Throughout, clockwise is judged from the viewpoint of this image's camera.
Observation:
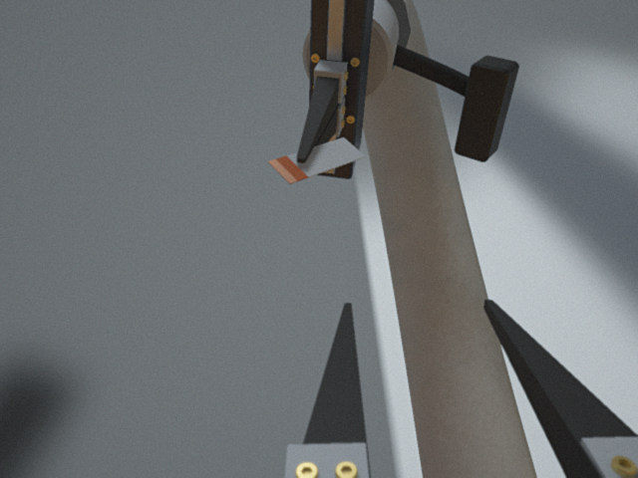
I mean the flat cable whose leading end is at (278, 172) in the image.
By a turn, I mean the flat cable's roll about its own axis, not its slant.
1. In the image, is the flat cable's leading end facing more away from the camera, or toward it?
toward
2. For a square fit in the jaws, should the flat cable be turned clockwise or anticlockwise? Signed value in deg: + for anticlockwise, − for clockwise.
+12
